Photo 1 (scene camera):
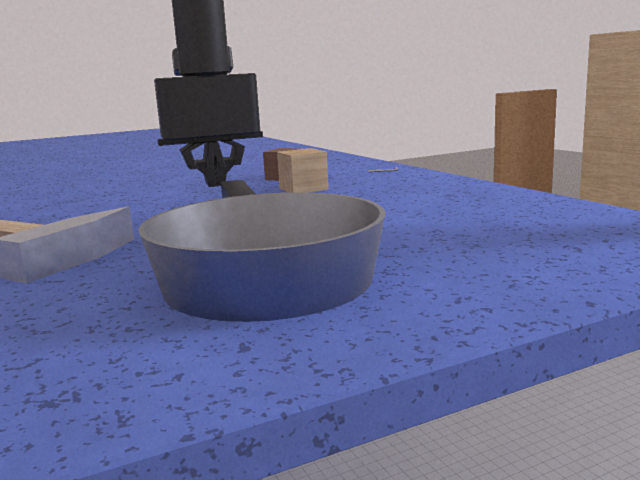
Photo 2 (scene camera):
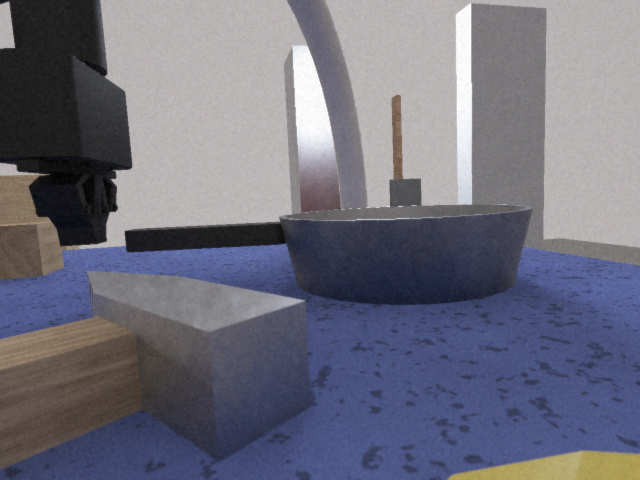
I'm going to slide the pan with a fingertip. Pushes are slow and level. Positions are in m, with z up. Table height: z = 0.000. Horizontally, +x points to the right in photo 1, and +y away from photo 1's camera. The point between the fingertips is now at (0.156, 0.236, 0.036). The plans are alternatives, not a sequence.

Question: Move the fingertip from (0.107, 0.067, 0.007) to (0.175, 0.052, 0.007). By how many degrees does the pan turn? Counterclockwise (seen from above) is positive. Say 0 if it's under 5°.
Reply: 0

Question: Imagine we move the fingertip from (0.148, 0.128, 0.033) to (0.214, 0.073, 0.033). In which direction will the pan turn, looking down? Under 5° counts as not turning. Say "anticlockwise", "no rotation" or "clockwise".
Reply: clockwise

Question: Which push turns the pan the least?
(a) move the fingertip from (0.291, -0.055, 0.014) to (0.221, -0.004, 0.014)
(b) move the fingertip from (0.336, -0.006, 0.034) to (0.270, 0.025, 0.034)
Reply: (b)

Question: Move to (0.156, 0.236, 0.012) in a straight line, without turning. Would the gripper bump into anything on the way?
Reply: No.

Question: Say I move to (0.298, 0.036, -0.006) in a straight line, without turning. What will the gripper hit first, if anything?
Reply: The pan

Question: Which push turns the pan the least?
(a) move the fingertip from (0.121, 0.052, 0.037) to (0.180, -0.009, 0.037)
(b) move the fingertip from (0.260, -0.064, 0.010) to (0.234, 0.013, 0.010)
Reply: (b)
